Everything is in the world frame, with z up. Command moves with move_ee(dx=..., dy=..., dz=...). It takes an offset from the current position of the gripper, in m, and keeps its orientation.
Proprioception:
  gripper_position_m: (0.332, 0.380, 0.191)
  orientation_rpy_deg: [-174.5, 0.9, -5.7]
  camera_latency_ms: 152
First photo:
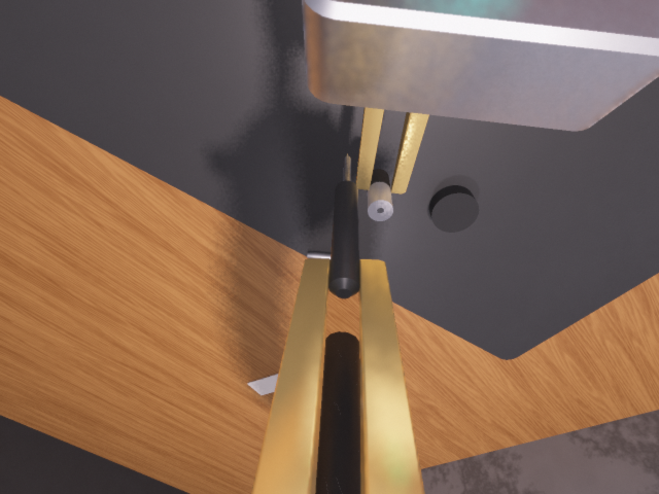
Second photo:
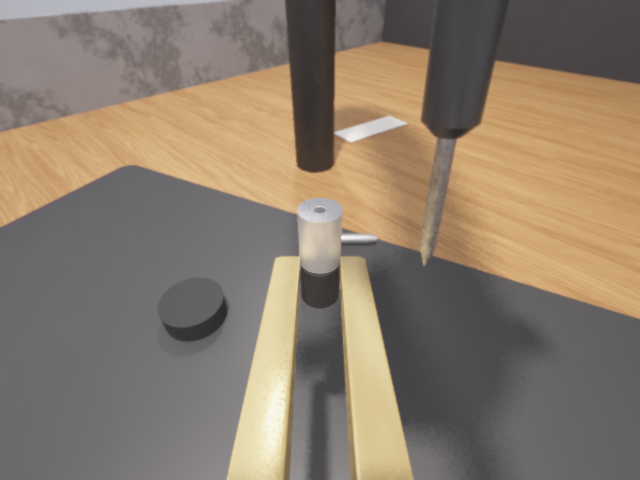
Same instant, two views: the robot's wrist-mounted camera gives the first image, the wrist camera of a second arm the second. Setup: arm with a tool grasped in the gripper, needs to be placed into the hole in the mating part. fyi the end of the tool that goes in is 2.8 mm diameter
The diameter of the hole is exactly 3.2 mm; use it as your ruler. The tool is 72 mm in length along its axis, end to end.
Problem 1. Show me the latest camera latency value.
152 ms
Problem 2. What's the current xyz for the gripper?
(0.332, 0.380, 0.191)
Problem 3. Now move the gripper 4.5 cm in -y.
move_ee(dx=0.000, dy=-0.045, dz=0.000)
